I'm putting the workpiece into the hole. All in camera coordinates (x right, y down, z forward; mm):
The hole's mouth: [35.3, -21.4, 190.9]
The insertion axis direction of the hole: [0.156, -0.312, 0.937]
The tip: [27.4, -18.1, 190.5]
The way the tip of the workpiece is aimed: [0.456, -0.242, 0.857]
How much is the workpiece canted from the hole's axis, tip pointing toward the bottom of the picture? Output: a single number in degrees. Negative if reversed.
2
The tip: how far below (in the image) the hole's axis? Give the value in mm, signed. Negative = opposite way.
2.9
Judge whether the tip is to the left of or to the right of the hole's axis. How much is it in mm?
left, 7.6 mm
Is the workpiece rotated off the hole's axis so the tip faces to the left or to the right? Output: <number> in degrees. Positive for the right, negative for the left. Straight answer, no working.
18
